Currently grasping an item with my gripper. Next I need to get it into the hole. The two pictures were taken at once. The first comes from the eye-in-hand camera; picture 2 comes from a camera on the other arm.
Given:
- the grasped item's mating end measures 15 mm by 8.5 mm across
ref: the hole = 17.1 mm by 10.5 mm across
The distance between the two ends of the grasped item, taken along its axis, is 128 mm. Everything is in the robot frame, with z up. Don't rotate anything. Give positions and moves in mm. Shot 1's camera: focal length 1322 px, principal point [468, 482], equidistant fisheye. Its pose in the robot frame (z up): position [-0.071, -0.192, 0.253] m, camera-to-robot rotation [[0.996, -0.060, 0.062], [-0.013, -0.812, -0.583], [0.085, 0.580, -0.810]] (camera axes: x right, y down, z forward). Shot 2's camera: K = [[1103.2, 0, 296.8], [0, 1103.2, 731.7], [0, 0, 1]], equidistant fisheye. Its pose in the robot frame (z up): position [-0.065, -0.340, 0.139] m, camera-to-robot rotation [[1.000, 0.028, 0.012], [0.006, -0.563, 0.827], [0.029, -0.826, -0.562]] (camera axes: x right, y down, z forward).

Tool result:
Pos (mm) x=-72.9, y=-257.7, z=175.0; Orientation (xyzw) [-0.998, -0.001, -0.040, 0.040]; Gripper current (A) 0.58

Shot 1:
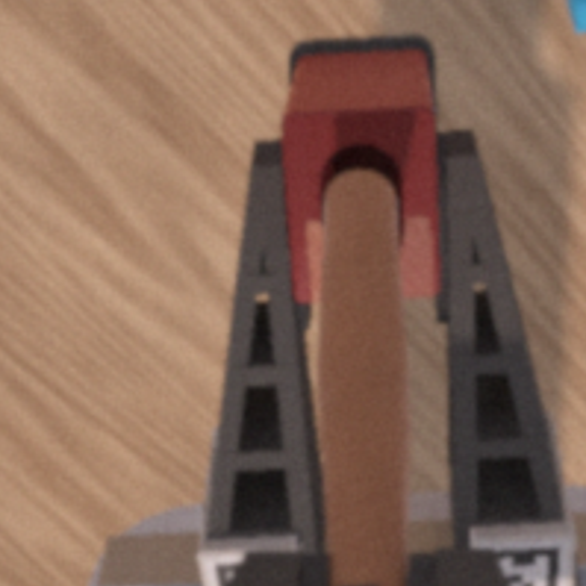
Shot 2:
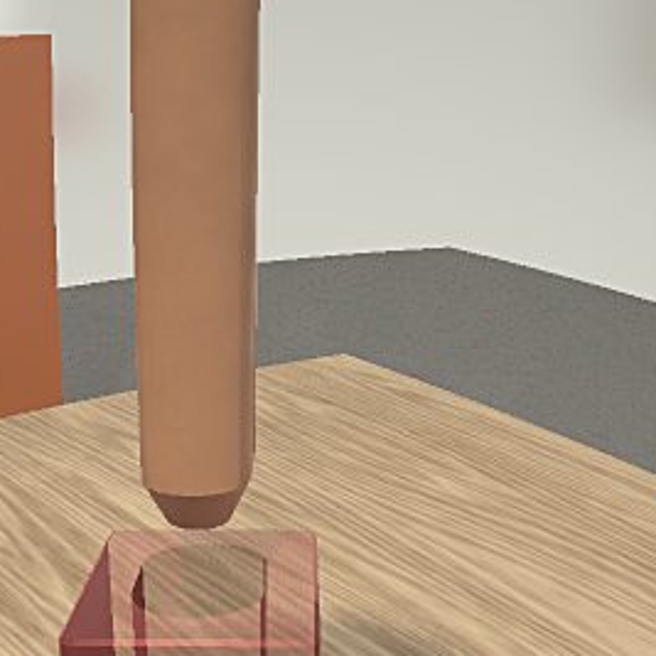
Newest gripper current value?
0.58 A
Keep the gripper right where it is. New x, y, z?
x=-72.9, y=-257.7, z=175.0
